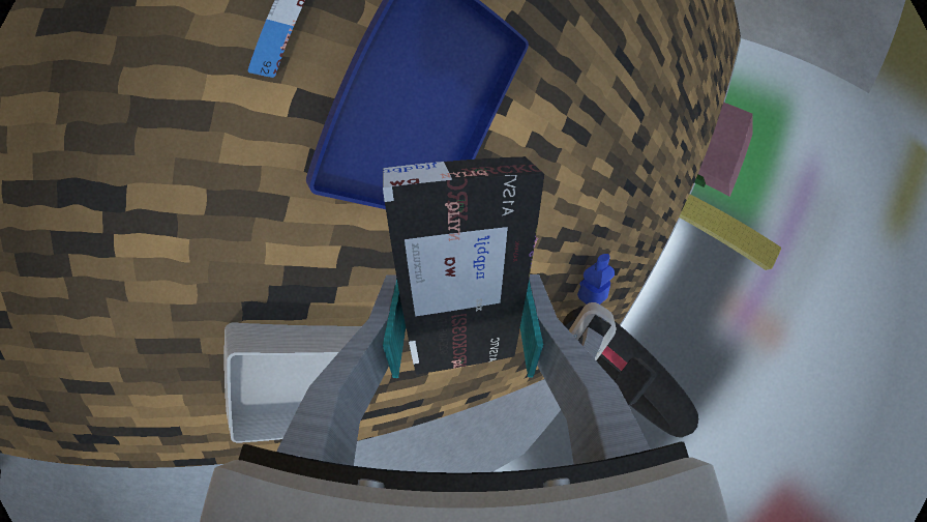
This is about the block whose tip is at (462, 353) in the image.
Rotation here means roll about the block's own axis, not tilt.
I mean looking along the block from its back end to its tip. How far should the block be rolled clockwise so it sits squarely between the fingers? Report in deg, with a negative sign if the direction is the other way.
12.1
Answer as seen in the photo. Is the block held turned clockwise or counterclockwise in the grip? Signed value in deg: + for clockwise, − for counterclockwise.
-12.1
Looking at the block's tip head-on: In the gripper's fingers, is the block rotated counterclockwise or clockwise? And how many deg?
12.1° clockwise
